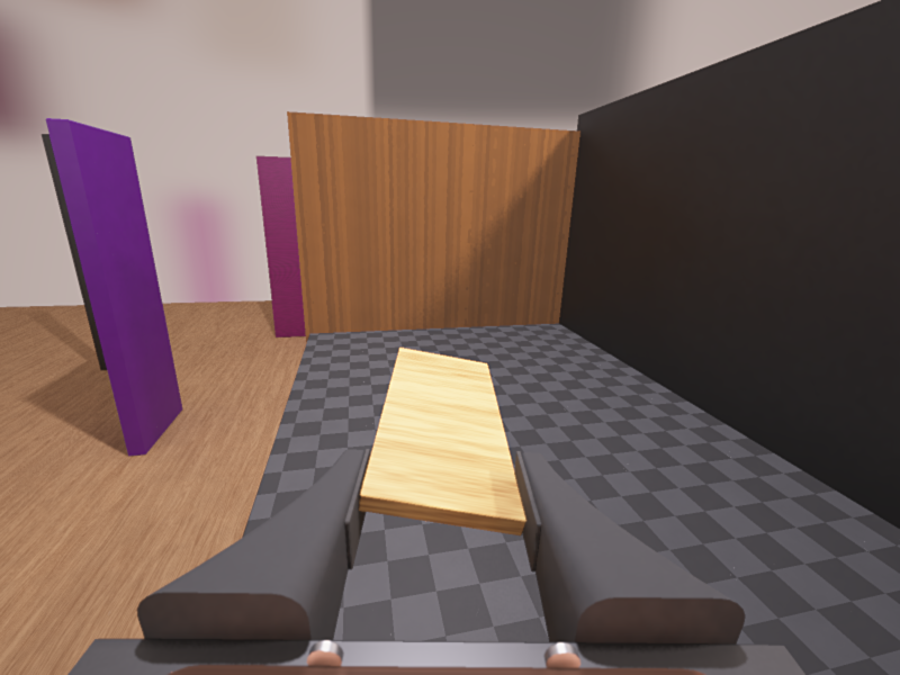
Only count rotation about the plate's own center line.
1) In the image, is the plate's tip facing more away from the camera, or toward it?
away
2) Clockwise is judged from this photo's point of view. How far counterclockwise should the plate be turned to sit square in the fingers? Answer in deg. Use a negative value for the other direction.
10
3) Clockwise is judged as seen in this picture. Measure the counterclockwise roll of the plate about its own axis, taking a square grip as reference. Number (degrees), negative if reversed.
-10
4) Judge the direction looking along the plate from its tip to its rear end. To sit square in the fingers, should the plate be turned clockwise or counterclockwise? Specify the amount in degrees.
10 deg clockwise
